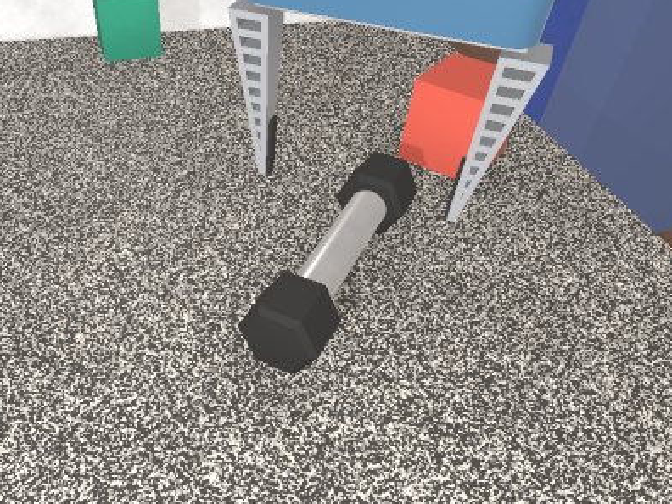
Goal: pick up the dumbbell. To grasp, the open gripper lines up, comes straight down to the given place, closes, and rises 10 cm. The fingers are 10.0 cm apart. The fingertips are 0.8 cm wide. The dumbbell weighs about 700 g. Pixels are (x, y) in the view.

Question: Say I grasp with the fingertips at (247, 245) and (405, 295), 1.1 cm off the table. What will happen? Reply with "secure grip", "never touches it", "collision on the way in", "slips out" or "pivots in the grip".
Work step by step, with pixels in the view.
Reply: Way in: clear.
The fingers overlap it by 2.1 cm from their tips.
Width at the pads: 2.4 cm
Once gripped, the pads press on it head-on.
Weight: about 700 g
Center of mass: (338, 250), 0.9 cm horizontally from the middle of where it's gripped
The pads can hold that.
Answer: secure grip
